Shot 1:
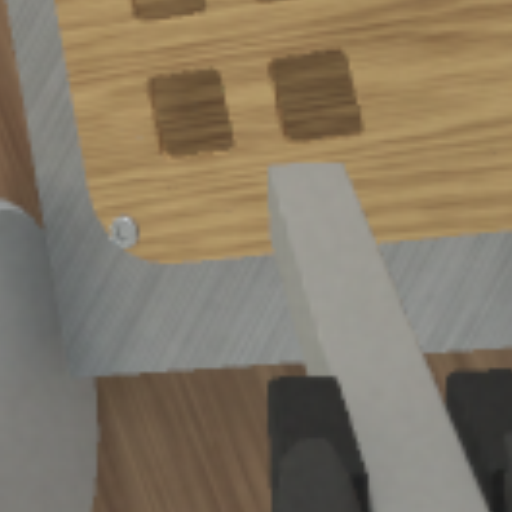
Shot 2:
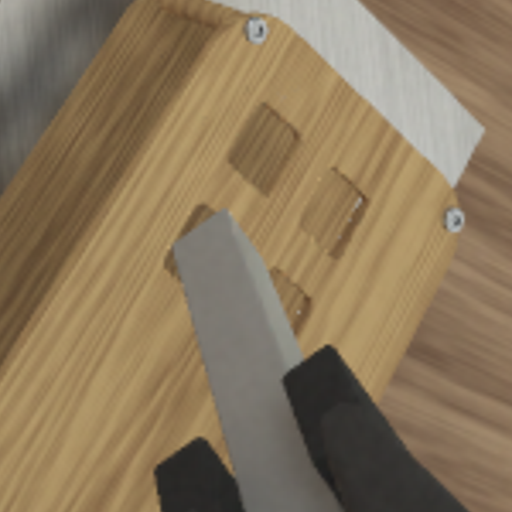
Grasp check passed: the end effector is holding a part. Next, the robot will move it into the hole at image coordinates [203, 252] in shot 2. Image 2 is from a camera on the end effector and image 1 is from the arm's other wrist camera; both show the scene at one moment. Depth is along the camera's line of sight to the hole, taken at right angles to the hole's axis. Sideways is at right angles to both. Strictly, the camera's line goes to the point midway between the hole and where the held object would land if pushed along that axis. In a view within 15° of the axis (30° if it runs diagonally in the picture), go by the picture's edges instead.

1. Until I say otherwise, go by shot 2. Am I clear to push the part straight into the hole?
No. Tilt the part's rear end 18 degrees toward the top of the picture and 19 degrees further from the camera, pivoting on its tip. Twist it 12 degrees anticlockwise, as seen from its rear end. Shift the part 1.0 mm toward the bottom of the picture and 11.3 mm further from the camera. Then guide it straight in.
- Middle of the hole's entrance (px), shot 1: (314, 97)
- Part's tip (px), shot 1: (307, 202)
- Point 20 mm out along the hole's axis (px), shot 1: (281, 124)
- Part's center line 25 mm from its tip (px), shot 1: (340, 299)
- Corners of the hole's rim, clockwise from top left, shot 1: (267, 60), (344, 48), (364, 136), (285, 146)
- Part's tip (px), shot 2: (217, 254)
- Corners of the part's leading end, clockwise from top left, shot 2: (169, 246), (225, 206), (265, 262), (209, 302)
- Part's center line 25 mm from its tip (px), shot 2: (247, 341)
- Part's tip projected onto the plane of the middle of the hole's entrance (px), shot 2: (162, 218)
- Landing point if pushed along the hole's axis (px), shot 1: (333, 174)

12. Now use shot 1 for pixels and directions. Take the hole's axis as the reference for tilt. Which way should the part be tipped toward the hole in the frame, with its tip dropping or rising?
dropping

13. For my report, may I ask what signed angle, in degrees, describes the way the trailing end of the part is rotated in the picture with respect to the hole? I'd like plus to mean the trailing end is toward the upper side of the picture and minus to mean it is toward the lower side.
-11°
